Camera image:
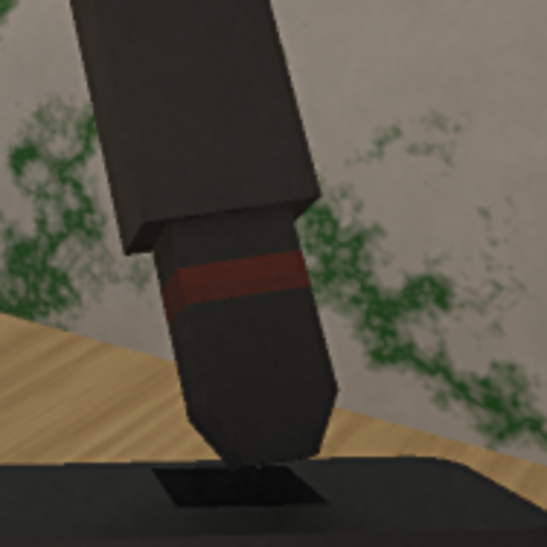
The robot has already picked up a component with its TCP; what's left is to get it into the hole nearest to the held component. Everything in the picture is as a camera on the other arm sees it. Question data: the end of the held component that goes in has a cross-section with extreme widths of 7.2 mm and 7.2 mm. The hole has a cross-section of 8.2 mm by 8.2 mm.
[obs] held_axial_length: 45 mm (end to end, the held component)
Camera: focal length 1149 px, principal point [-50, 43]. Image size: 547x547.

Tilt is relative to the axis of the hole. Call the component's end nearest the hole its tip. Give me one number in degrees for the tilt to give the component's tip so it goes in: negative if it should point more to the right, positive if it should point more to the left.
+11°
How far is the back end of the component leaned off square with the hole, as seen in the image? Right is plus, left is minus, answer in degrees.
-11°
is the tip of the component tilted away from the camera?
no
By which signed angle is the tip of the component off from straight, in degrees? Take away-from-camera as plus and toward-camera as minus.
-14°
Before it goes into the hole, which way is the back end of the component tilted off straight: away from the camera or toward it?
The back end is tilted 14° away from the camera.
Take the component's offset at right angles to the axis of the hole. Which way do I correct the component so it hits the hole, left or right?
left
